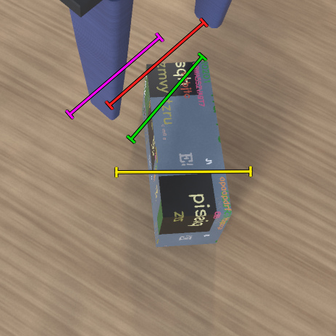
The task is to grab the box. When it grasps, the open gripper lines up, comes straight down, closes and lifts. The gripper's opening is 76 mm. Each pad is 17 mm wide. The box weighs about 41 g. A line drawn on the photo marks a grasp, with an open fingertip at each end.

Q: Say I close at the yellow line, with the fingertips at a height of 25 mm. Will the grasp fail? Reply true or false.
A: false
